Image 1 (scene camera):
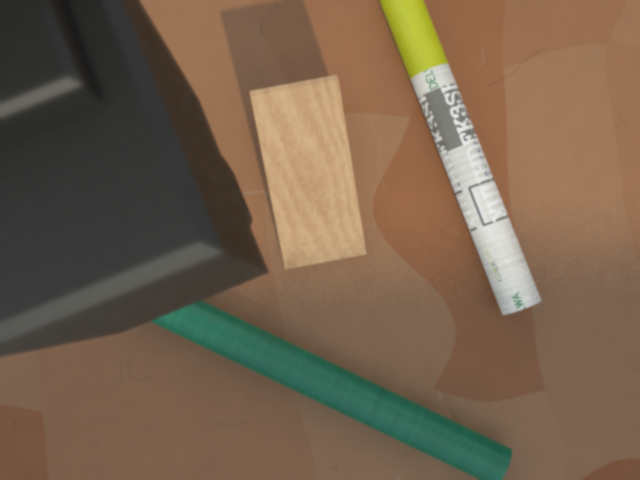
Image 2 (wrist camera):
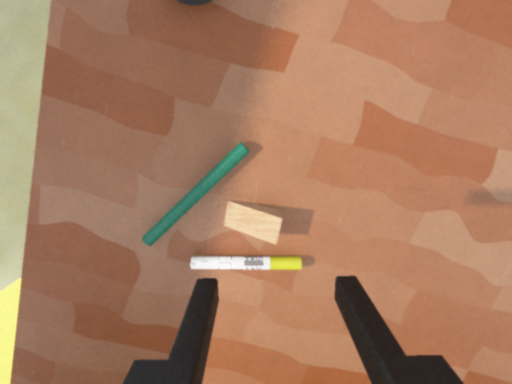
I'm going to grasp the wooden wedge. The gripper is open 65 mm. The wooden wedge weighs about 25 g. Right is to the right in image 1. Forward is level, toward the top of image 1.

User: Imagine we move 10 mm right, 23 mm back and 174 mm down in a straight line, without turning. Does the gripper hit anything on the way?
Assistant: No.
